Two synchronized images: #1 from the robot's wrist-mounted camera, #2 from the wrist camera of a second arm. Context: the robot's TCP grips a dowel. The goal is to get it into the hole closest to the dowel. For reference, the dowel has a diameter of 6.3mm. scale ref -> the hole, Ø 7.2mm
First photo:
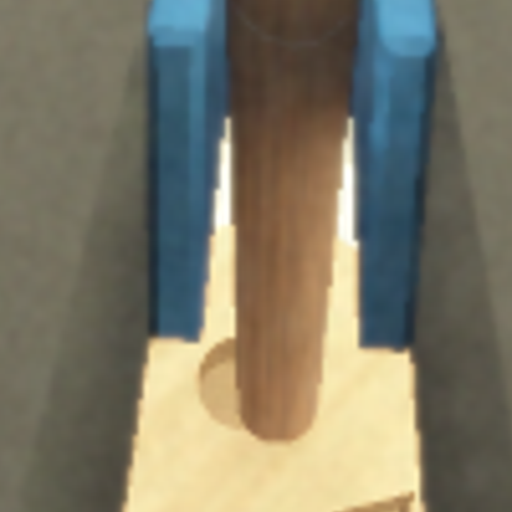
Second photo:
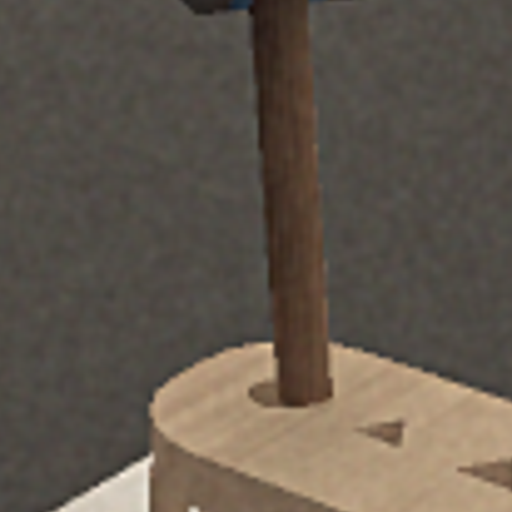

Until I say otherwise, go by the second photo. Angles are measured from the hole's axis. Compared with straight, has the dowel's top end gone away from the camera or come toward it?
Away
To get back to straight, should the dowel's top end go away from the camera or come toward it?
Toward
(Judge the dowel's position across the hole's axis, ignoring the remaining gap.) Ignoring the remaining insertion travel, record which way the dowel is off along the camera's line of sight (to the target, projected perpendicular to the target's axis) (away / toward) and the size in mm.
Toward, 1 mm
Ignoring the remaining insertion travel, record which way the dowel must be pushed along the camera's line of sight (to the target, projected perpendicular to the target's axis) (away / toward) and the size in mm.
Away, 1 mm
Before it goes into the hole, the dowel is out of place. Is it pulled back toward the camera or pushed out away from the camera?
Pulled back
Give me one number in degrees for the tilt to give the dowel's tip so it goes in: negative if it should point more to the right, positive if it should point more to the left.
+5°
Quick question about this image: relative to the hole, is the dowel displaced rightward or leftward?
It's displaced rightward.
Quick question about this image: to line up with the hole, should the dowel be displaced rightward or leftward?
It should be displaced leftward.
